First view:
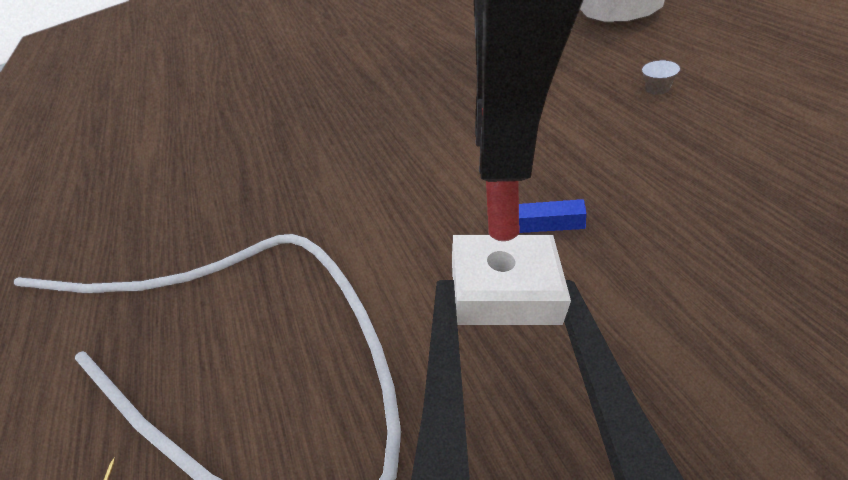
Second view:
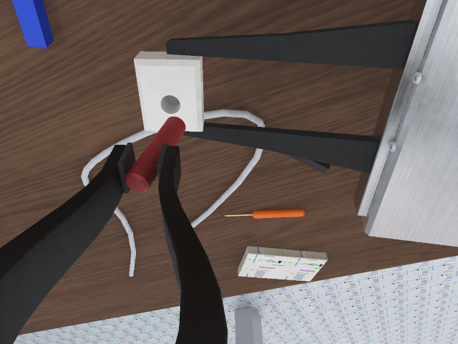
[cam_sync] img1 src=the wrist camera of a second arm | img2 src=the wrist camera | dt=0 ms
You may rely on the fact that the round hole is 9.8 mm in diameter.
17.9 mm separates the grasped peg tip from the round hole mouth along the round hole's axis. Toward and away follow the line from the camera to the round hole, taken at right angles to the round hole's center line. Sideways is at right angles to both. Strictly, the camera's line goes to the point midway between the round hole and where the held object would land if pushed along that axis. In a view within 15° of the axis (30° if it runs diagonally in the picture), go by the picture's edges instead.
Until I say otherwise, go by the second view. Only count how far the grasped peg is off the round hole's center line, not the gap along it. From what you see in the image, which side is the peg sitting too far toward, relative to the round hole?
The right
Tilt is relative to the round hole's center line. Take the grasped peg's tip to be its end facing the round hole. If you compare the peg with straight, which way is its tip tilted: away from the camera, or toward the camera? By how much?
Toward the camera, 12 degrees
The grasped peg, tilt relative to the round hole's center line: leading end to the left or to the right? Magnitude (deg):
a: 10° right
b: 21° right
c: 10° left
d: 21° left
a
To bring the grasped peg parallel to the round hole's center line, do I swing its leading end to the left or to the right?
Left
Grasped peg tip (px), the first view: [504, 235]
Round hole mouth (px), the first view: [501, 261]
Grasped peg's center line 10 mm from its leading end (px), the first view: [503, 207]
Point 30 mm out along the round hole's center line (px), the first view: [512, 194]
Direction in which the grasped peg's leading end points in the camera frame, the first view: [0.12, 0.85, 0.51]
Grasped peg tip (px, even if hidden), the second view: [176, 124]
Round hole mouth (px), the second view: [170, 104]
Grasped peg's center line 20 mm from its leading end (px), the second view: [159, 150]
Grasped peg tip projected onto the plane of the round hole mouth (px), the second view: [181, 108]
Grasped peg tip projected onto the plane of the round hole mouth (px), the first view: [497, 273]
